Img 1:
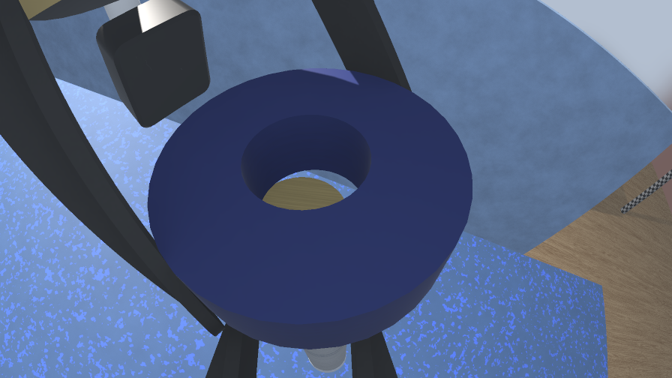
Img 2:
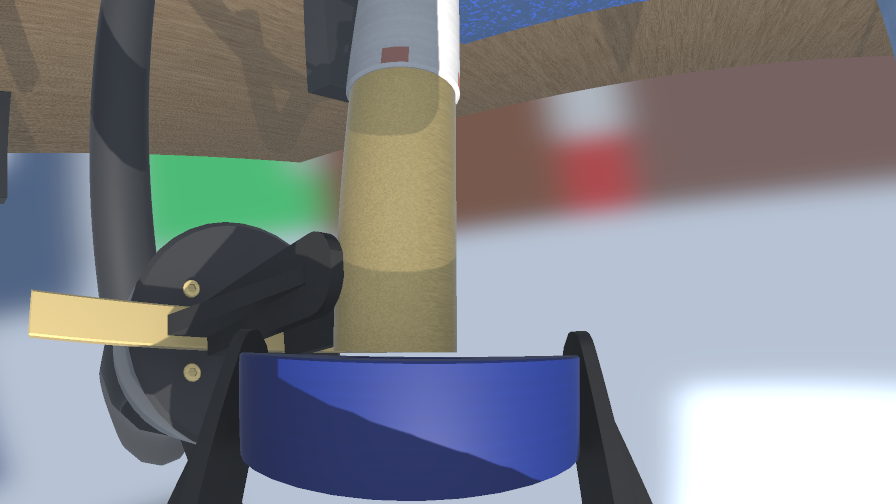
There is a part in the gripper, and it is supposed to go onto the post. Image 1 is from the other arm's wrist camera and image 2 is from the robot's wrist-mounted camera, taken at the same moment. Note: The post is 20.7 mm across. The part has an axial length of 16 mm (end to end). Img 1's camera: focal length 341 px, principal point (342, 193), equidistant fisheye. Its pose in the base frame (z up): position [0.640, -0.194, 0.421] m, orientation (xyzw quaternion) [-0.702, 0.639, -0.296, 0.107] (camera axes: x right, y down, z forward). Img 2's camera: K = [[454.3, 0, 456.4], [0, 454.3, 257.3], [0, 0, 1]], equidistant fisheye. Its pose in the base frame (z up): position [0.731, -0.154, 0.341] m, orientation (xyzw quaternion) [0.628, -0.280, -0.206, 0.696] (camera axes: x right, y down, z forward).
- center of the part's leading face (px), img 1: (311, 210)
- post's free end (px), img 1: (298, 215)
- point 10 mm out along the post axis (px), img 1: (293, 184)
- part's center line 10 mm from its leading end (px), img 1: (308, 178)
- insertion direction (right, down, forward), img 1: [0.00, 0.61, 0.79]
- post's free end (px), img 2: (395, 352)
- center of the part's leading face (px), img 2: (409, 358)
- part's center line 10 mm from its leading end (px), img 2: (409, 416)
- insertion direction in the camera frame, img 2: [-0.01, -0.98, 0.21]
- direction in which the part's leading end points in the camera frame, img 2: [-0.01, -0.98, 0.21]
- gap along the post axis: 1.0 mm
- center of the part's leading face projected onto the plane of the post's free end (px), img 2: (409, 352)
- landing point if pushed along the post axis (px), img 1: (312, 213)
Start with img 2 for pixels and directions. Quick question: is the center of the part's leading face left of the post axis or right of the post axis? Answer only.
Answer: right
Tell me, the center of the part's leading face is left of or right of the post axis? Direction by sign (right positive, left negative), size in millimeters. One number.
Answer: 2.4
